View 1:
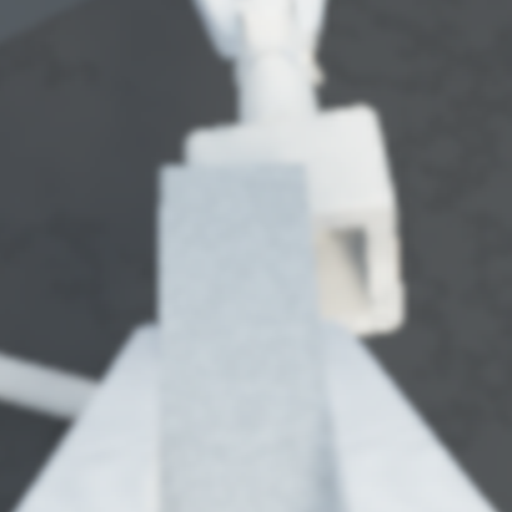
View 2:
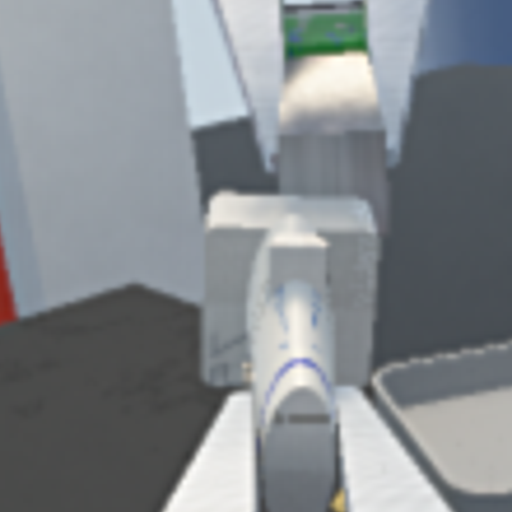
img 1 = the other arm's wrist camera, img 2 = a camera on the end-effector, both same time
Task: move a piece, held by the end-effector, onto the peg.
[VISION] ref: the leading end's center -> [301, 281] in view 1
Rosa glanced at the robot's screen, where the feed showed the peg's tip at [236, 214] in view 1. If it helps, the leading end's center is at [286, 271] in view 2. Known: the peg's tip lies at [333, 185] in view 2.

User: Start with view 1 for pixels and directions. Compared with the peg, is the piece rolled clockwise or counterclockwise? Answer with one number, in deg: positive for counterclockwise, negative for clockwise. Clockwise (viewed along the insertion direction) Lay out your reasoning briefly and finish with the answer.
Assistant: Across its leading end, its midline runs from [206, 294] to [397, 268]
Matched to the peg, that would run from [205, 288] to [397, 274]
So it's rolled about 6° clockwise
=> -6
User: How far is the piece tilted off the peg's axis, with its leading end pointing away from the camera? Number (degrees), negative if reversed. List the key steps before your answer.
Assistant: Leading end at [301, 281]
50 mm back along its center line: [266, 26]
If it were straight, that would be at [279, 25]
The difference has a component of 0.1 px farther from the camera
At about 5.45 px/mm, that's 0.1 / 5.45 = 0.0 mm
Its back end leans asin(0.0 / 50) = 0° that way
=> 0
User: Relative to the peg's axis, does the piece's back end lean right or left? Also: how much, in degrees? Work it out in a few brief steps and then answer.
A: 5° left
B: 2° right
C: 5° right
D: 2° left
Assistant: Leading end at [301, 281]
50 mm back along its center line: [266, 26]
If it were straight, that would be at [279, 25]
The difference has a component of 13.6 px left
At about 6.73 px/mm, that's 13.6 / 6.73 = 2.0 mm
Its back end leans asin(2.0 / 50) = 2° that way, so its leading end points right
=> D
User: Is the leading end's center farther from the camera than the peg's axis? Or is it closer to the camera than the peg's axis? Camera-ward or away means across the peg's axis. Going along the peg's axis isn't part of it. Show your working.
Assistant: View 1: leading end at [301, 281], peg at [236, 214]
View 2: leading end at [286, 271], peg at [333, 185]
Let g be the gap along the axis, d the offset away from view 1's camera, and s the offset to the right in view 1
s ≈ 7.2 mm
In view 1 it looks -8.4 mm out along the axis: 0.72 g - 0.7 d + 0.02 s = -8.4
In view 2 it looks 12.3 mm out along the axis: 0.27 g + 0.96 d - 0.05 s = 12.3
Solving: g = 0.7 mm, d = 13.0 mm
=> Farther
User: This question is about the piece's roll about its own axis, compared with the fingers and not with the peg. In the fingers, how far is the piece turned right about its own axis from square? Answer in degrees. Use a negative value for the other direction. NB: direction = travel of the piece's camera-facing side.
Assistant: -6
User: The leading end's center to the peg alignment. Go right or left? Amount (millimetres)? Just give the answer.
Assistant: Left, 7.2 mm
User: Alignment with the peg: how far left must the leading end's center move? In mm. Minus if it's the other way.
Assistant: 7.2
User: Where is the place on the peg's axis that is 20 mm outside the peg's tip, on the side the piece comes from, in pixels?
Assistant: [231, 98]
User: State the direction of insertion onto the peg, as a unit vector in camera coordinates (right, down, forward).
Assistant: [0.03, 0.73, -0.68]
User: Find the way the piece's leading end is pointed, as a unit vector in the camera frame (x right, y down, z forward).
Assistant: [0.07, 0.73, -0.68]
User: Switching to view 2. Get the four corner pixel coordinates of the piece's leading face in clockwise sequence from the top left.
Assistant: [209, 192], [370, 198], [359, 345], [206, 340]
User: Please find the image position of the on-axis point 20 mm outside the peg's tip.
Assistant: [336, 226]
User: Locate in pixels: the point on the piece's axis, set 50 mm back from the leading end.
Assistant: [296, 423]
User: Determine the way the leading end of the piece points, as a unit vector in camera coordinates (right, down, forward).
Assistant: [-0.02, -0.38, 0.93]
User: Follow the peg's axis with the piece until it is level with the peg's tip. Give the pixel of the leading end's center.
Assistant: [286, 269]
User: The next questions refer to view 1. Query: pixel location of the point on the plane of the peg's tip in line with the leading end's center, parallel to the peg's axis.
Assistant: [301, 285]
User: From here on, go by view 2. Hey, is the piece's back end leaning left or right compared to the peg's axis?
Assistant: Right
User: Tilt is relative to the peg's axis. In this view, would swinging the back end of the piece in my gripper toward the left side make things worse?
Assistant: No
